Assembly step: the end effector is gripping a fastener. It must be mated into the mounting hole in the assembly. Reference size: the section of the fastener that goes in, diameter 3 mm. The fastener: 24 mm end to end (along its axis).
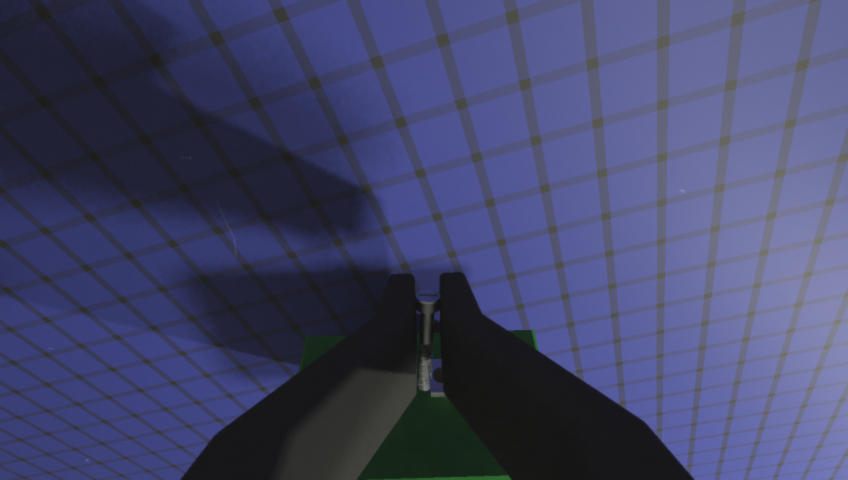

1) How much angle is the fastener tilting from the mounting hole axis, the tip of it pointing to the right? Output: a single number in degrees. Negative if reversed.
-3
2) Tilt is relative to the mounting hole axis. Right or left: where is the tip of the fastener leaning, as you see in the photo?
left
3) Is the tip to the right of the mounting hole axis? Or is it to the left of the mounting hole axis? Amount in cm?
Left, 0.41 cm
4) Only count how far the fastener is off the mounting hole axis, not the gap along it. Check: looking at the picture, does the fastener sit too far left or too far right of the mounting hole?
Too far left
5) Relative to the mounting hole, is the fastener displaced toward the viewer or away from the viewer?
Toward the viewer
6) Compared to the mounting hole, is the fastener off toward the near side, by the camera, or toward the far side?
Toward the near side, 5.5 mm.
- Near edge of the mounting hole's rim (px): (442, 383)
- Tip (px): (424, 386)
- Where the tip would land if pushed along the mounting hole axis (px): (424, 395)
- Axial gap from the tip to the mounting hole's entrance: 0.39 cm
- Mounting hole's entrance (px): (441, 374)
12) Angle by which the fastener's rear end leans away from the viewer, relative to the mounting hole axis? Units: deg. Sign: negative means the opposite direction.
16
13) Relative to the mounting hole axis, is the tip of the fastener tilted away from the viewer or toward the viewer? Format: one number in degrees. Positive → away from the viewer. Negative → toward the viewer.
-16
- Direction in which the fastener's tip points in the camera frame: [-0.04, 0.90, 0.42]
